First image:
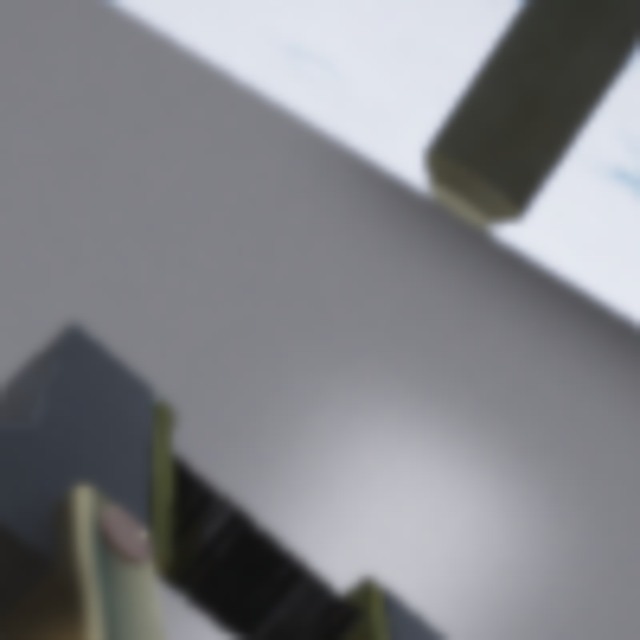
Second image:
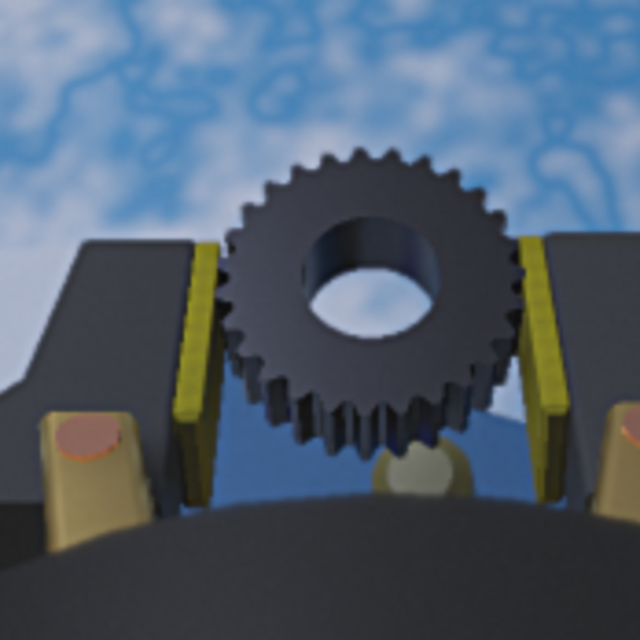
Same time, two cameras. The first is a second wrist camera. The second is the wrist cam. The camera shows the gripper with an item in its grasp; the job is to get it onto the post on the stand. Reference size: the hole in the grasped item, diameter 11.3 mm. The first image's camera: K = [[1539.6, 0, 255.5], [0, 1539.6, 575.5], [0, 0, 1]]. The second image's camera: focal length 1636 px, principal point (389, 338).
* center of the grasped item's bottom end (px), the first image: (258, 522)
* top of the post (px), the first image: (458, 206)
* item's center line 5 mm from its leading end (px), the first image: (222, 565)
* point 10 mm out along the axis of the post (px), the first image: (393, 302)
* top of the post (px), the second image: (419, 472)
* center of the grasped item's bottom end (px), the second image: (371, 326)
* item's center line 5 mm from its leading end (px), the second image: (371, 297)
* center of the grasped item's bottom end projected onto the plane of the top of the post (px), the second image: (410, 474)
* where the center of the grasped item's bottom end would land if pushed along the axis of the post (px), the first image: (467, 213)
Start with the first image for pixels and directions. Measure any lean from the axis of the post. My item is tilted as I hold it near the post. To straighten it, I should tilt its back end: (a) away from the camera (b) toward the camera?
a
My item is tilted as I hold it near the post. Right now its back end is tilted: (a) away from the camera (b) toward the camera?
b
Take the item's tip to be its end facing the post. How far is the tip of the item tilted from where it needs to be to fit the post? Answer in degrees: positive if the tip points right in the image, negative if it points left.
+6°
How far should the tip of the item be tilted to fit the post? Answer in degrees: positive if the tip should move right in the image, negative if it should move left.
-6°
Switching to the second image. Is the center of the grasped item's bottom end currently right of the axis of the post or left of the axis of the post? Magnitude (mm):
1.0 mm left
